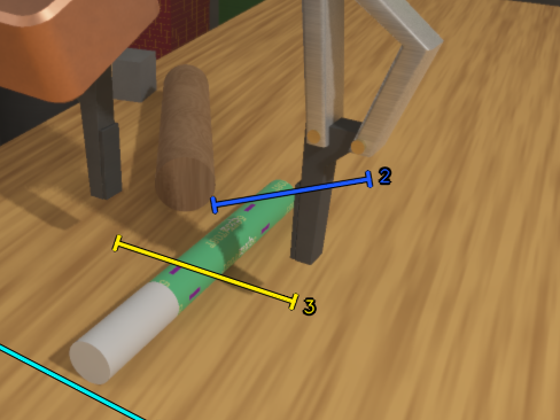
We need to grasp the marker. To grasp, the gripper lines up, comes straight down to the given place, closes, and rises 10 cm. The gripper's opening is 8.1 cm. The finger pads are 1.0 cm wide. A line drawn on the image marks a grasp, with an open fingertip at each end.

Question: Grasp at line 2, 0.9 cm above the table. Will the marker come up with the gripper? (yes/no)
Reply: no
